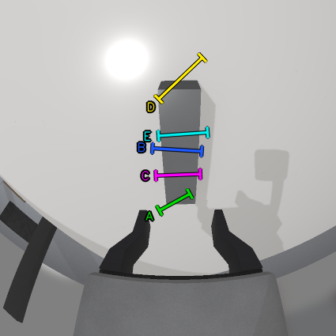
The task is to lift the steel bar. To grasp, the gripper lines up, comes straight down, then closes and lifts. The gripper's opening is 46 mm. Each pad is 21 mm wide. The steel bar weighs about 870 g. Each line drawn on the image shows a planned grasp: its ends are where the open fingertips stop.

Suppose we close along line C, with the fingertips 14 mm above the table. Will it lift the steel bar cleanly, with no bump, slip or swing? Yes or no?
No
